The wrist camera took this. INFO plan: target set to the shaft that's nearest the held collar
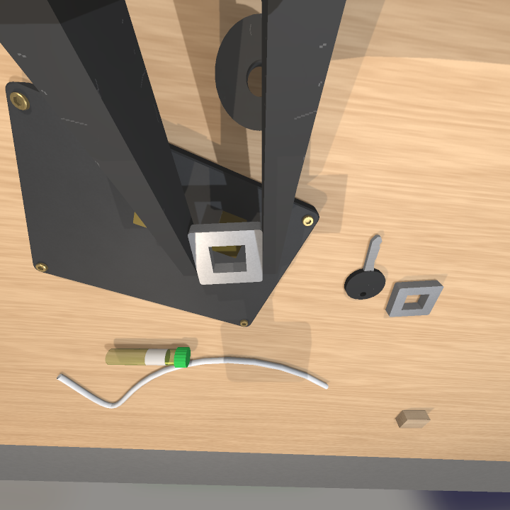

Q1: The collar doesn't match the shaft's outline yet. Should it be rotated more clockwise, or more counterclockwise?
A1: It should be rotated more clockwise.

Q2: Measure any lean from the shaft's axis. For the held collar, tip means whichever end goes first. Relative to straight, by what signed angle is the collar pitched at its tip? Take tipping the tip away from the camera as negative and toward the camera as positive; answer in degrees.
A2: +4°

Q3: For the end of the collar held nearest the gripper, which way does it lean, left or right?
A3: right

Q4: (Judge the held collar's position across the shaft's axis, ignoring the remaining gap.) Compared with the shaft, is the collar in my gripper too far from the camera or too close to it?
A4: It's too close to the camera.

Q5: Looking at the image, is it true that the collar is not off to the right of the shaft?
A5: No

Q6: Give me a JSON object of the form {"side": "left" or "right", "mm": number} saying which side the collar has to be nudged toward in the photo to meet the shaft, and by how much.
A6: {"side": "left", "mm": 1.2}

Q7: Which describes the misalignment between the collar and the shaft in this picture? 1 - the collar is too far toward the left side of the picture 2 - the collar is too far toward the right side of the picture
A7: 2
